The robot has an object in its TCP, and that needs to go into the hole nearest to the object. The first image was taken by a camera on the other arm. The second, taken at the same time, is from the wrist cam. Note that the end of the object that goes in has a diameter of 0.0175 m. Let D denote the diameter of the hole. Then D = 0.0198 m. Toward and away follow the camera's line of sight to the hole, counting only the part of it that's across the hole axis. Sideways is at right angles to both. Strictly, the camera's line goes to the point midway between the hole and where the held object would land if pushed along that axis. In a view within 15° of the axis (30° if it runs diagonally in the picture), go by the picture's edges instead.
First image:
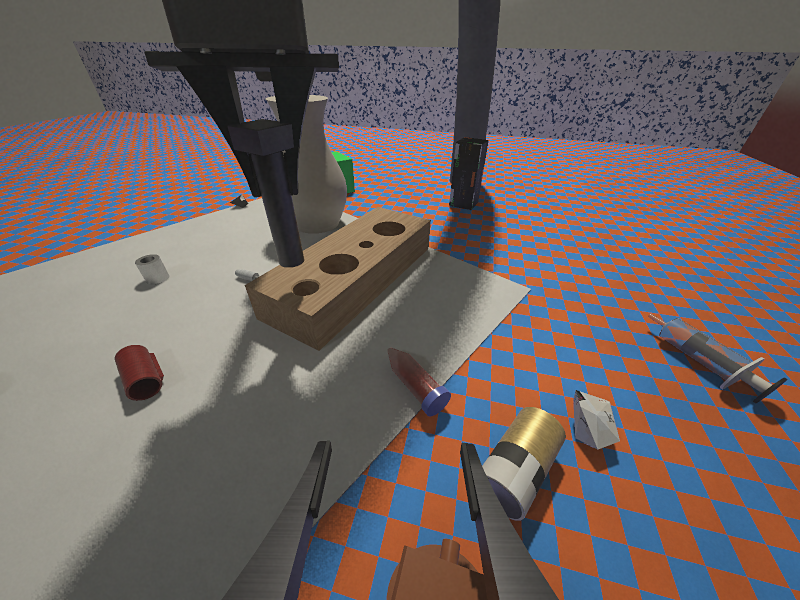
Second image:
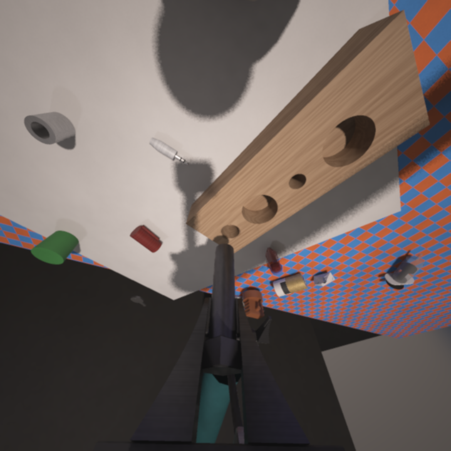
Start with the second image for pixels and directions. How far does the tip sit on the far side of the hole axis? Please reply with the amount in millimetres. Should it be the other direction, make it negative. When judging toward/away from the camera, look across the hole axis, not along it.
+0.1
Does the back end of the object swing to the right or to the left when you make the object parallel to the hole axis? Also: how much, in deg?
0°
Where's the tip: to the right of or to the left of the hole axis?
left
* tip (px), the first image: (291, 261)
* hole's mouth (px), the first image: (305, 287)
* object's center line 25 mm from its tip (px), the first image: (284, 228)
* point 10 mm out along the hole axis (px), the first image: (303, 276)
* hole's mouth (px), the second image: (230, 232)
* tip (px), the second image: (224, 249)
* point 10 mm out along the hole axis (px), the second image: (230, 239)
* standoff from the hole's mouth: 23.9 mm
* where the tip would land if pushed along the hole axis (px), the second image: (224, 232)
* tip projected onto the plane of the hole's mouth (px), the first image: (298, 288)
